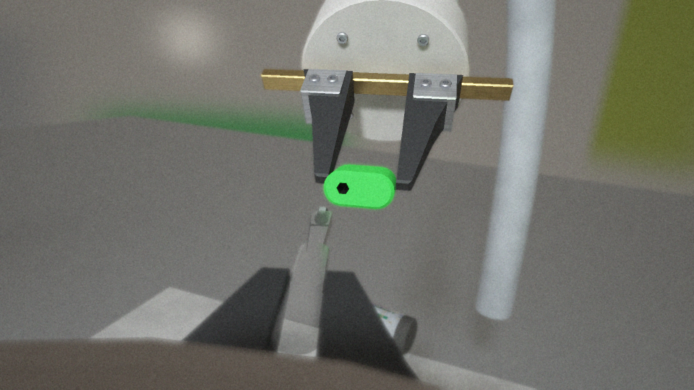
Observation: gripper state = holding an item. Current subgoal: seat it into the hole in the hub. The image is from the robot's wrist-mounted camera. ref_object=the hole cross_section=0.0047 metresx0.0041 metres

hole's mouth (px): (342, 188)
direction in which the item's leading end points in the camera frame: [0.01, -0.20, 0.98]
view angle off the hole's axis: 16°
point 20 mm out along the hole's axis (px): (330, 201)
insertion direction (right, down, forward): [0.19, -0.21, 0.96]
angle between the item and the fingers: 9°
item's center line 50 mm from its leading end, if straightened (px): (271, 269)
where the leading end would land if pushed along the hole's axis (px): (328, 205)
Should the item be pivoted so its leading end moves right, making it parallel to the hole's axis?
yes
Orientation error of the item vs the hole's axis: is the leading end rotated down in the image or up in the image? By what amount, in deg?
0°
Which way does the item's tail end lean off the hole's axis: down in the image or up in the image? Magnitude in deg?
0°
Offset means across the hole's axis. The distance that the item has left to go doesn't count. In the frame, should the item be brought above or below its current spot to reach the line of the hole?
Above
